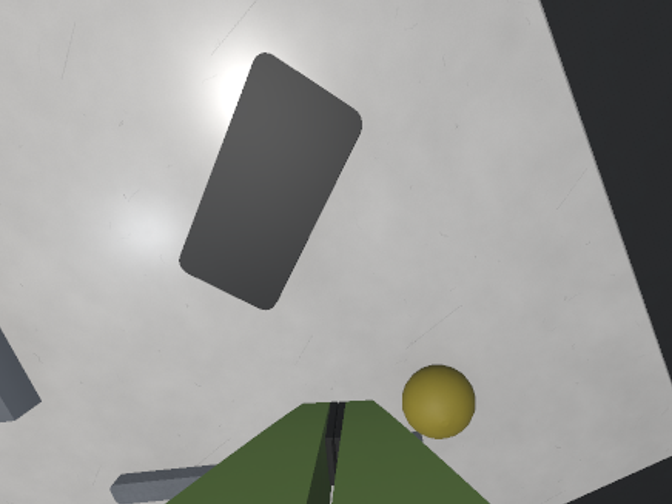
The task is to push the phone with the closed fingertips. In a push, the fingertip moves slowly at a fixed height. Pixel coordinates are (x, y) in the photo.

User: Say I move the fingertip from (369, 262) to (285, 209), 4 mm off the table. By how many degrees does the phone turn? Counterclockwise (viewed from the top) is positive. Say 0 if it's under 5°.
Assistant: 0
